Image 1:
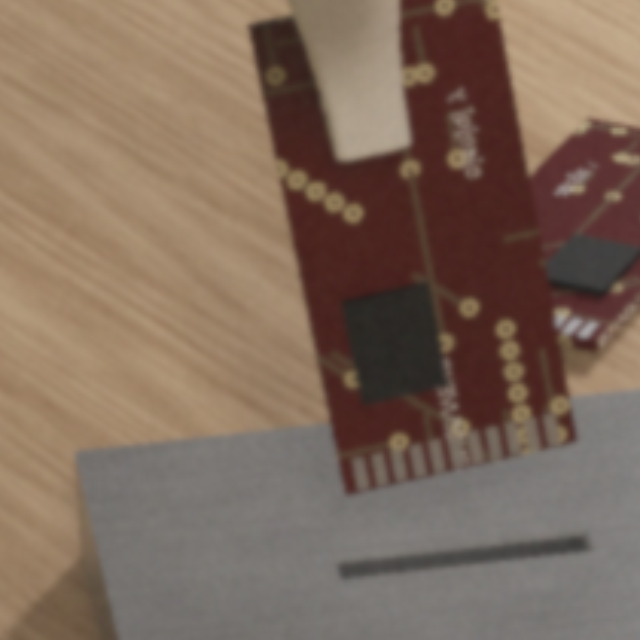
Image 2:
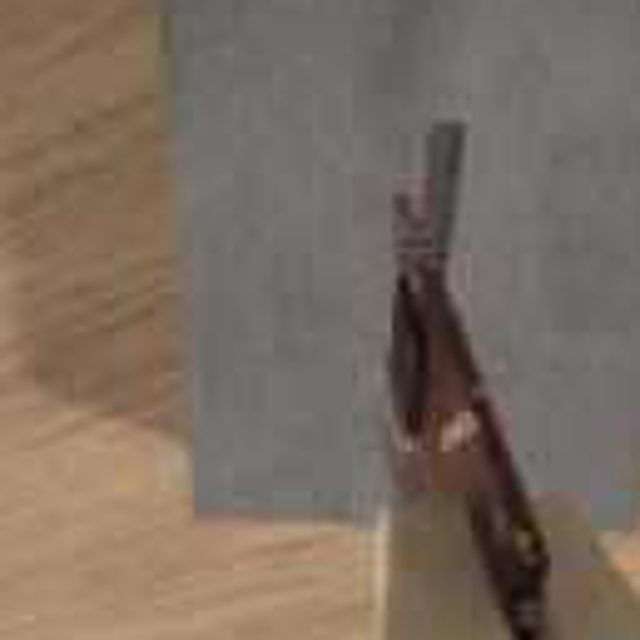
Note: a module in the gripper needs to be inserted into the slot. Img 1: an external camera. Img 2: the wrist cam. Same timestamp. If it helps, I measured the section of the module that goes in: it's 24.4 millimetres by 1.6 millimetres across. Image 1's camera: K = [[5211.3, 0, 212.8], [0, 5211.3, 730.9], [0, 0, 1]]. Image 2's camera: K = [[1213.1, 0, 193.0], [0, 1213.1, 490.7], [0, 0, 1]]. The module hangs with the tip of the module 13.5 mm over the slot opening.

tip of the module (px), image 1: (460, 467)
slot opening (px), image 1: (462, 554)
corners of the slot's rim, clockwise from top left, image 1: (336, 559), (583, 532), (589, 548), (341, 577)
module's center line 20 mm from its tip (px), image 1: (426, 291)
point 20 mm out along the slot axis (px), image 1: (459, 388)
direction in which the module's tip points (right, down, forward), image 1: [0.20, 0.86, 0.47]
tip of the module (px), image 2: (392, 310)
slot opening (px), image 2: (434, 239)
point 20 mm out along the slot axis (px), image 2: (444, 360)
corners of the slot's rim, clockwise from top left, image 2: (429, 125), (465, 125), (439, 338), (408, 337)
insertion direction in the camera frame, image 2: [0.09, -0.71, 0.70]
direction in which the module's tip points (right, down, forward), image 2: [-0.01, -0.61, 0.79]
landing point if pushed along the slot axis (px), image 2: (389, 232)
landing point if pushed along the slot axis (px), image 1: (463, 578)
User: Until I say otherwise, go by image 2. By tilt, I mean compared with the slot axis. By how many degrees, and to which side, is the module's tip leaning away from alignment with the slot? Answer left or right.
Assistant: 7 degrees, left
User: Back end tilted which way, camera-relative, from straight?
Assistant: Toward the camera.
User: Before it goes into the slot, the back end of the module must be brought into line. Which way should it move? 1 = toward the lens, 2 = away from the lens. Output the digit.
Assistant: 2
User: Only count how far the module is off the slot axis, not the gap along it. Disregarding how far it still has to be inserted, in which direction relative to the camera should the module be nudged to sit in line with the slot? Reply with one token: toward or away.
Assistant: away
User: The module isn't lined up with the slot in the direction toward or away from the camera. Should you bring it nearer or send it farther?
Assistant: Farther
